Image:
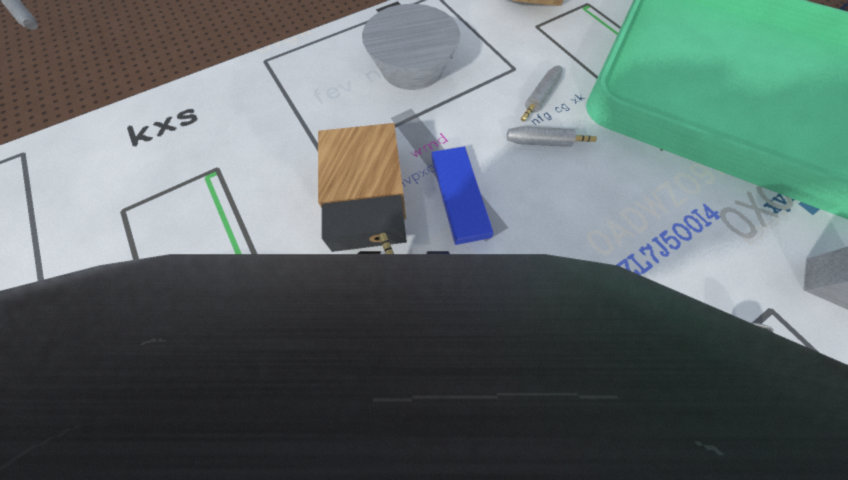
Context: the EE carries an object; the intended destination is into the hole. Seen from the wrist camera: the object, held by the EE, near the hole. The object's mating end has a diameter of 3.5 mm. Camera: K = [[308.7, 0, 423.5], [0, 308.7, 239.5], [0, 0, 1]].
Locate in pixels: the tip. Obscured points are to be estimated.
(382, 234)
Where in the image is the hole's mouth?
(378, 238)
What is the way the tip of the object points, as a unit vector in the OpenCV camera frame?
[-0.38, -0.85, 0.36]
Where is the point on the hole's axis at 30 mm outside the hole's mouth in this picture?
(384, 302)
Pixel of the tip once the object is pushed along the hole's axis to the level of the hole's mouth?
(381, 230)
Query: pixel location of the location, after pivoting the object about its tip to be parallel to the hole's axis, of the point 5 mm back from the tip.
(382, 244)
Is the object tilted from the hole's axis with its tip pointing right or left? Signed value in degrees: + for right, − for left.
-15
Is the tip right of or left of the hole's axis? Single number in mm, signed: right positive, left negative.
2
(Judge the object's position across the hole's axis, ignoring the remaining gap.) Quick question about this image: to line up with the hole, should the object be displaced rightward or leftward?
It should be displaced leftward.
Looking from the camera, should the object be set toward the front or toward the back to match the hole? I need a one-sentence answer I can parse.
It should be set toward the back.
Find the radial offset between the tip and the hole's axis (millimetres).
9
